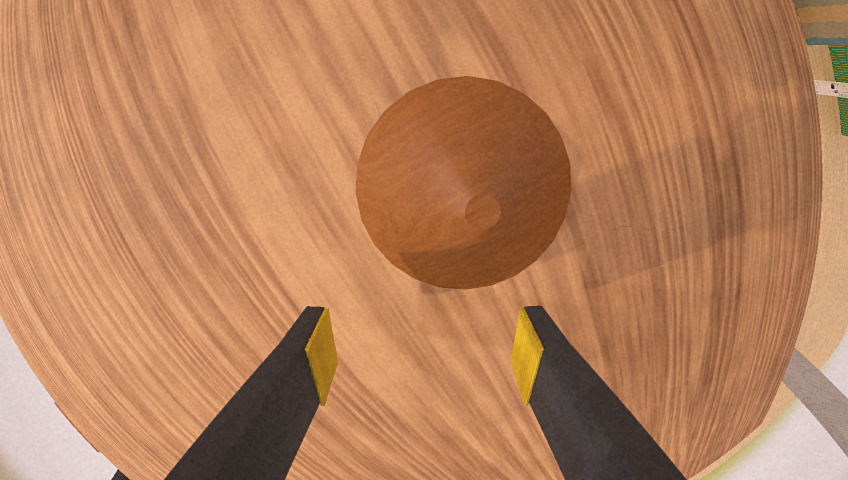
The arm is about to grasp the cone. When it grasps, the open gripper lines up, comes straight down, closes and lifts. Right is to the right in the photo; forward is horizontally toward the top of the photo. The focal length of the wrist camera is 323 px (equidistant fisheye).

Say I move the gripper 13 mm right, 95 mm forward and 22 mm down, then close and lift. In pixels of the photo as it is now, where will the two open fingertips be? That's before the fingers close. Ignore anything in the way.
(369, 42) and (551, 49)

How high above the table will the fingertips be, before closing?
7 mm

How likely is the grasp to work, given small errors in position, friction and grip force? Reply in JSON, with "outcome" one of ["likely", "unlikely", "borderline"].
{"outcome": "unlikely"}

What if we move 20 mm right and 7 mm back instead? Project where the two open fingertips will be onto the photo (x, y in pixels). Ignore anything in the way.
(392, 355) and (562, 348)
